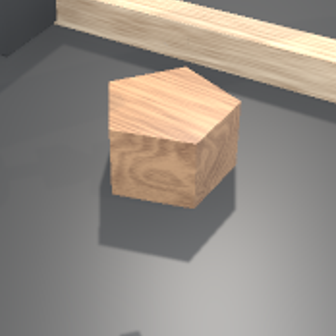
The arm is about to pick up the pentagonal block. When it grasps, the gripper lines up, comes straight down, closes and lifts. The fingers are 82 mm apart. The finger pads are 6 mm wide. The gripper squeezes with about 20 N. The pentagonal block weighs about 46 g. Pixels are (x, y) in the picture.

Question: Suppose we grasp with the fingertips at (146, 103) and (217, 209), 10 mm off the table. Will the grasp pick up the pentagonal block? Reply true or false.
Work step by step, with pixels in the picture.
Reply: Way in: clear.
The fingers overlap it by 23 mm from their tips.
Width at the pads: 54 mm
Once gripped, the pads press on it head-on.
Weight: about 46 g
Center of mass: (168, 135), 5 mm horizontally from the middle of where it's gripped
The pads can hold that.
Answer: true
